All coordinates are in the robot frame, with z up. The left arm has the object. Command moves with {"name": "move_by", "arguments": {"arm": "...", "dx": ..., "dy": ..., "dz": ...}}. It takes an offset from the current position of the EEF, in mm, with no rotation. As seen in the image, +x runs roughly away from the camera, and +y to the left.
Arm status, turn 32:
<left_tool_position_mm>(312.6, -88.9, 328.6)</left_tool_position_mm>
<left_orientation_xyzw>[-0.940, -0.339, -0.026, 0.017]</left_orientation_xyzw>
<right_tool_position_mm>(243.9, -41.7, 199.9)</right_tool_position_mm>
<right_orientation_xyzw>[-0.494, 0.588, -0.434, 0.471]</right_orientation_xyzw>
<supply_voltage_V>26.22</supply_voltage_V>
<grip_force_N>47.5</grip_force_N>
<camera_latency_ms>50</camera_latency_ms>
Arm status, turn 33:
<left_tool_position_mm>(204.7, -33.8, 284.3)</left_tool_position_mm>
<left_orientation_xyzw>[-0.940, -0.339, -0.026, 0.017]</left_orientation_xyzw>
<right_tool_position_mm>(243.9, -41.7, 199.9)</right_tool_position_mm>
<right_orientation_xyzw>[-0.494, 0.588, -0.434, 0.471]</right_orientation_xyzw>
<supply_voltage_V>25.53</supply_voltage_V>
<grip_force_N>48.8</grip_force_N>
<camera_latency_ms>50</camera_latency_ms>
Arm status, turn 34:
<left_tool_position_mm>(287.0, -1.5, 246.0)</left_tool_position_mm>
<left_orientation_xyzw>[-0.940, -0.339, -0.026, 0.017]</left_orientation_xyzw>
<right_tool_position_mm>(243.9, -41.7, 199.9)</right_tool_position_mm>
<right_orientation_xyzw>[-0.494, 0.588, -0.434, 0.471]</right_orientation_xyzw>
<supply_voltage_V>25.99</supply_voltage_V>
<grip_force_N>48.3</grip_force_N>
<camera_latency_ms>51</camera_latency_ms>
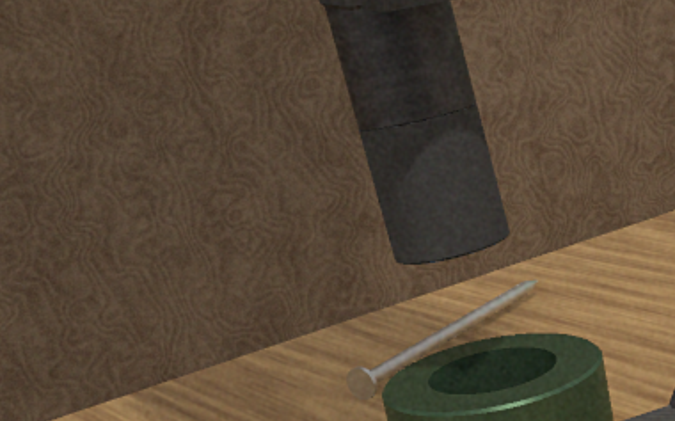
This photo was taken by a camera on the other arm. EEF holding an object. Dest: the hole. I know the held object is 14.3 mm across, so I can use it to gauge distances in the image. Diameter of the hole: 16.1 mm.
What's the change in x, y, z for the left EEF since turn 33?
(82.3, 32.3, -38.3)
